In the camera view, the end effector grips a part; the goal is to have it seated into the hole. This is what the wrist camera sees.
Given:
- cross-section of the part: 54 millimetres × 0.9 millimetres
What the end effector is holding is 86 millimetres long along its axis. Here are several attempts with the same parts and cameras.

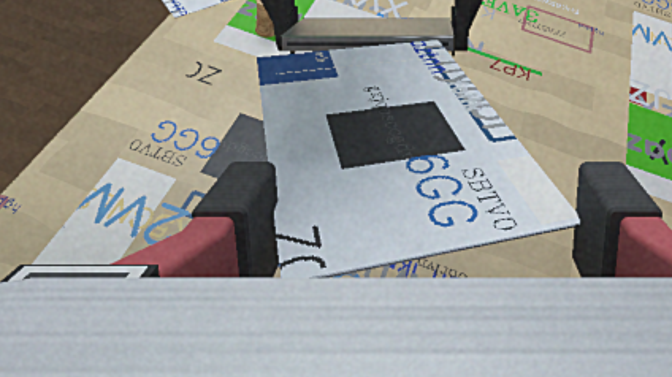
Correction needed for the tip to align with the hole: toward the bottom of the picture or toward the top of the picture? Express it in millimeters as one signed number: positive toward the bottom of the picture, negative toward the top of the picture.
3.6
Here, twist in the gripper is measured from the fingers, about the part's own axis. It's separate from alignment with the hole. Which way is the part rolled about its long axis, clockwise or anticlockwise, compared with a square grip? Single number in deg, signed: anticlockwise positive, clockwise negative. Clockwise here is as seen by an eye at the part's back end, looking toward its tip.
-2
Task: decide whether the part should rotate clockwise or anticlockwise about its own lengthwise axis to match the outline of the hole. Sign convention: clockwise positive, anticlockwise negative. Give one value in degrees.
0
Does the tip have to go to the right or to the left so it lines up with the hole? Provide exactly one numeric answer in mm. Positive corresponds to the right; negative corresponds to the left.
2.4
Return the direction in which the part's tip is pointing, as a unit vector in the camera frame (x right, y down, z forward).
[-0.30, -0.45, 0.84]

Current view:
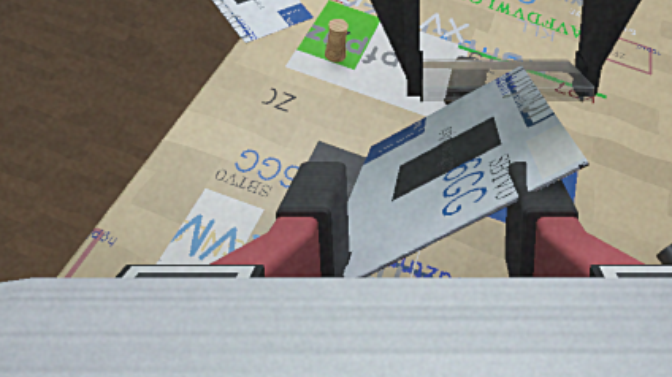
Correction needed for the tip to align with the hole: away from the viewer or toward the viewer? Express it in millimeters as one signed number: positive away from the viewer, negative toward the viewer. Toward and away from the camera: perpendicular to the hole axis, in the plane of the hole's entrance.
6.6
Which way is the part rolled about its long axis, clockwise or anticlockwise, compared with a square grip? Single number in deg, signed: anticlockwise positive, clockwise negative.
30
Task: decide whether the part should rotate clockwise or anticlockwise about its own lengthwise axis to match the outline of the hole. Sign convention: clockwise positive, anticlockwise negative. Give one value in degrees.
30
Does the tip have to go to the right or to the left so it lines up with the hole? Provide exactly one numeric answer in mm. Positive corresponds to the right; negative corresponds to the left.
20.9
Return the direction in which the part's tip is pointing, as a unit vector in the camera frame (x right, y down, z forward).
[0.04, -0.20, 0.98]
